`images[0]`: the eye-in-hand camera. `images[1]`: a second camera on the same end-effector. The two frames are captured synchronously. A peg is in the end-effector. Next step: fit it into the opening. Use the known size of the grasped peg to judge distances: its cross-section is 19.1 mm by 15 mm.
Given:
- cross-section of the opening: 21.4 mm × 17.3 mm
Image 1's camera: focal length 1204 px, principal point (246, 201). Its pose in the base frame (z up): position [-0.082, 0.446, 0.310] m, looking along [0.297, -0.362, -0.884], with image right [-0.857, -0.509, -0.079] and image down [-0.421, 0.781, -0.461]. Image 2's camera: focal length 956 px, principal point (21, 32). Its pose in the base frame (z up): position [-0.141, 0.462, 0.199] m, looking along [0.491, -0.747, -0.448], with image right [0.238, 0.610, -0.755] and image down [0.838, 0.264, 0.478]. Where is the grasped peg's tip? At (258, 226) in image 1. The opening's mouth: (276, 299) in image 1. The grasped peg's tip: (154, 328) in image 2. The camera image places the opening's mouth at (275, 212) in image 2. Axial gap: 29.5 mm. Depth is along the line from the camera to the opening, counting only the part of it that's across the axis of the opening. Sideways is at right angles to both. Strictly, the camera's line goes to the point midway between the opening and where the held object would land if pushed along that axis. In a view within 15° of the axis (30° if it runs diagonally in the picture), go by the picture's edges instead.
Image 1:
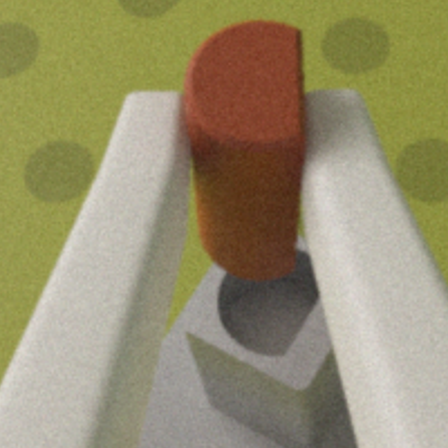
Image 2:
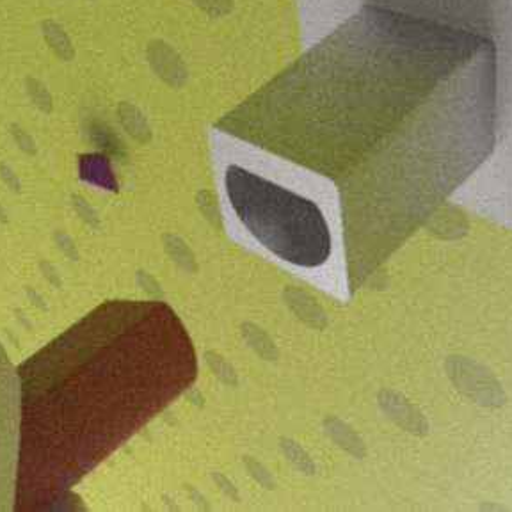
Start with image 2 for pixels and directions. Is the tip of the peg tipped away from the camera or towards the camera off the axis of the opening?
Away
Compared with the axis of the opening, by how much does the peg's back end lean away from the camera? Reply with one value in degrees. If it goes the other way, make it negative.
-4
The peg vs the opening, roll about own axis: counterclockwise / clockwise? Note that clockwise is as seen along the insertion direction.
Counterclockwise
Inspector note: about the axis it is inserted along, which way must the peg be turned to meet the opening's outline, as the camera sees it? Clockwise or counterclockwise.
clockwise
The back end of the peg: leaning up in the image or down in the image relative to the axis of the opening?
Up
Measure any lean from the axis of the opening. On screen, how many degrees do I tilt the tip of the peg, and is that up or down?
3°, up
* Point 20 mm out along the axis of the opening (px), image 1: (269, 251)
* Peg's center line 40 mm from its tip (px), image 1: (260, 98)
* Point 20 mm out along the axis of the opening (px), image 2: (193, 285)
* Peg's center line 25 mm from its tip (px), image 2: (26, 429)
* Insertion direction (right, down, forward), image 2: [0.76, -0.48, 0.45]
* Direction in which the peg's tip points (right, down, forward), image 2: [0.77, -0.40, 0.49]
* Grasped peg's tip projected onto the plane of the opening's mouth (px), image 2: (278, 217)
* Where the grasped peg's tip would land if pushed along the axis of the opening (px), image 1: (270, 299)
